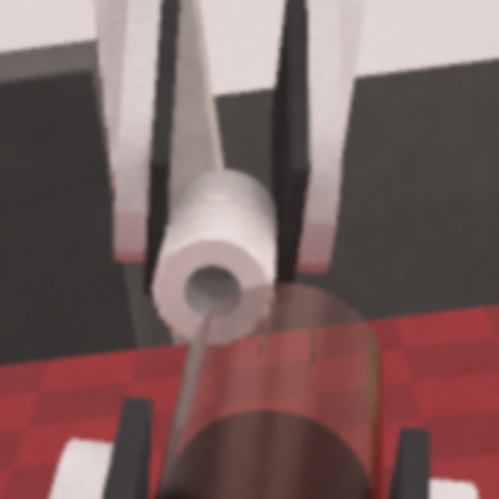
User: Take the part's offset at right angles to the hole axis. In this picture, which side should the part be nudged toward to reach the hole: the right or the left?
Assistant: It should be nudged toward the left.
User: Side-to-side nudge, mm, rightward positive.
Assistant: -8 mm
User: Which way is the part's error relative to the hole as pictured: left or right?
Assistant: Right
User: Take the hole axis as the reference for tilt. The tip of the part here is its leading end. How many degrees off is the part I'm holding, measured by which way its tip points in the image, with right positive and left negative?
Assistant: 2°
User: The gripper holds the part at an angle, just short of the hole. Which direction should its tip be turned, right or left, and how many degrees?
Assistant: Left, 2 degrees
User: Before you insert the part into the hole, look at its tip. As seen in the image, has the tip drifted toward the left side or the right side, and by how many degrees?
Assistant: The right side, 2 degrees
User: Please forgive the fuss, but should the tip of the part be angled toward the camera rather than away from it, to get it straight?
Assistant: No
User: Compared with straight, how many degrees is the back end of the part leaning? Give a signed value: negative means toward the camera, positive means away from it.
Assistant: +6°
